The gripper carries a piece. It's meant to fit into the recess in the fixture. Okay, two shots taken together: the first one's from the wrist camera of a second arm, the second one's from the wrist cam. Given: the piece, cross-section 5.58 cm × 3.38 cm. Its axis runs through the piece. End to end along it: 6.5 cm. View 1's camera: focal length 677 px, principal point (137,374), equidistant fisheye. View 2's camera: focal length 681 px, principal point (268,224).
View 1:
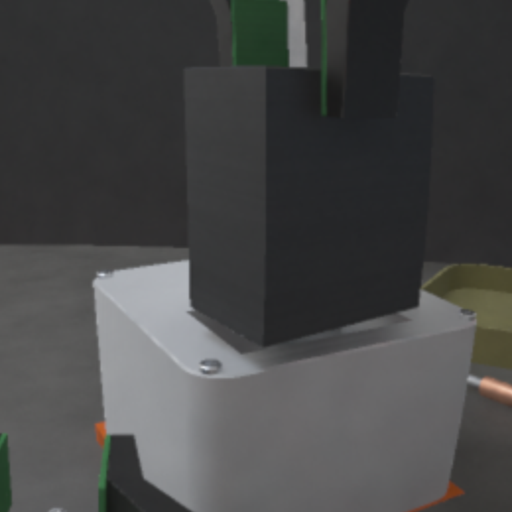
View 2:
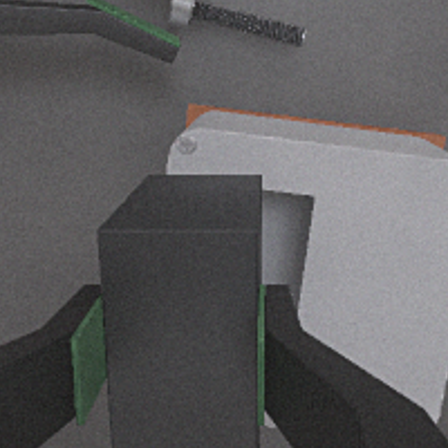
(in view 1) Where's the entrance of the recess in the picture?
(299,315)
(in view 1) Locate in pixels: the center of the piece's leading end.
(307,307)
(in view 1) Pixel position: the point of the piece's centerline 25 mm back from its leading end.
(310,218)
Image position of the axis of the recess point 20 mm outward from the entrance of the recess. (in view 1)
(301,250)
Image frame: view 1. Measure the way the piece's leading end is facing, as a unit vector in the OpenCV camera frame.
[0.04, 0.90, 0.43]
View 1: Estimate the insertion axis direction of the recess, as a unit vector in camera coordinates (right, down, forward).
[0.05, 0.91, 0.42]
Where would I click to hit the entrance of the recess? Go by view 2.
(246,276)
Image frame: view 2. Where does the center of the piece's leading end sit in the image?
(207,262)
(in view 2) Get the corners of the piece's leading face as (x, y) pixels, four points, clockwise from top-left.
(151,175), (259,175), (260,343), (158,343)
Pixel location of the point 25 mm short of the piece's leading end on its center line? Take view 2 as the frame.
(199,290)
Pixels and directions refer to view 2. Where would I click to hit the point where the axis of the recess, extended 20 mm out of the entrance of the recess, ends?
(245,298)
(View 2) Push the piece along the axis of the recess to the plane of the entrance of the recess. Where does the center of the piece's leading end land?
(209,255)
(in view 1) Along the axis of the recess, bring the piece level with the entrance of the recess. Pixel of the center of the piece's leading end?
(306,332)
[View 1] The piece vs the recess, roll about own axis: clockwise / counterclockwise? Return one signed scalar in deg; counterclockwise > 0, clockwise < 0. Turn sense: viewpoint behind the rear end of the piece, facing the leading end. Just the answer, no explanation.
+7
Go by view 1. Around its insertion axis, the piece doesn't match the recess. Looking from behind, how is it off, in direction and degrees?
Counter-clockwise by 7°
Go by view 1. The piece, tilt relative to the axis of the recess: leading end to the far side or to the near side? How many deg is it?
0°
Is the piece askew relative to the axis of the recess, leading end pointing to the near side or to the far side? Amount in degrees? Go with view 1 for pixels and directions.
0°
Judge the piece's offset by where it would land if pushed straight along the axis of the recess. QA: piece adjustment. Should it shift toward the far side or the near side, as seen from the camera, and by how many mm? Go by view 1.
Far side, 13.8 mm
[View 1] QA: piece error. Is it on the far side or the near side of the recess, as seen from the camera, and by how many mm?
Near side, 13.8 mm
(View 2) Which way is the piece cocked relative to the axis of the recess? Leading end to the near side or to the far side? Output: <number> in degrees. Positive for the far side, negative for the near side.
0
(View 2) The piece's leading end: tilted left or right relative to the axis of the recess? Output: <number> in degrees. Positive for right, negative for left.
+1
